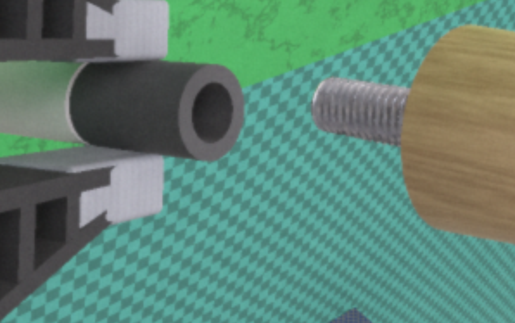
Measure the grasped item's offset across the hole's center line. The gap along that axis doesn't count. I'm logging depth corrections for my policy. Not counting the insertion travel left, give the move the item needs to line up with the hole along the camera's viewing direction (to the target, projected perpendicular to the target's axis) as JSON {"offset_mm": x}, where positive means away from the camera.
{"offset_mm": -3}
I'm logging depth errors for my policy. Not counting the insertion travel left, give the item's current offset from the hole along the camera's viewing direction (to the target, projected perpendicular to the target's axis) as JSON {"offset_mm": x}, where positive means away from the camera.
{"offset_mm": 3}
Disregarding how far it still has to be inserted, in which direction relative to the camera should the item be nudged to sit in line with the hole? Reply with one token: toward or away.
toward
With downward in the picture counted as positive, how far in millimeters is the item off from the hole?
-3 mm
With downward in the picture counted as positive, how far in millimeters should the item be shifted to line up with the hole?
+3 mm
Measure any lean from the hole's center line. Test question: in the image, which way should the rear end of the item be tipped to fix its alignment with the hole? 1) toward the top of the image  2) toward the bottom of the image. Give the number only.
1
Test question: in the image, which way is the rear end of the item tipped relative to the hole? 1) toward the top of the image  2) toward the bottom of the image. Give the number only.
2
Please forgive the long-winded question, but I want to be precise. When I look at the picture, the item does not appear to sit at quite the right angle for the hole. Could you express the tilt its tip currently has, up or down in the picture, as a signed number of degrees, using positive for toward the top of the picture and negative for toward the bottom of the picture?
+4°
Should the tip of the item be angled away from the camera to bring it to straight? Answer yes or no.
no
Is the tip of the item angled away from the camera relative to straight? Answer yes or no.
yes
